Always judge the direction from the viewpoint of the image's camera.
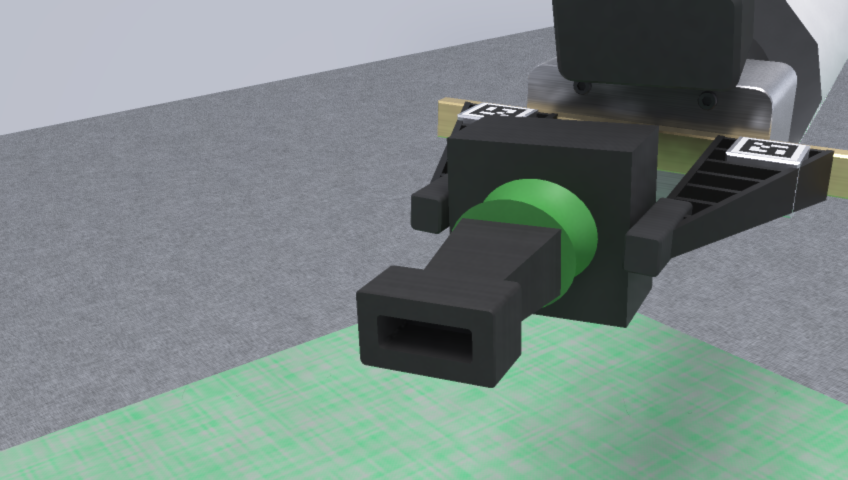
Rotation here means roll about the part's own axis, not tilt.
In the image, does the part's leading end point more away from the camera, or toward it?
Toward

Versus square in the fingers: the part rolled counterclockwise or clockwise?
Counterclockwise
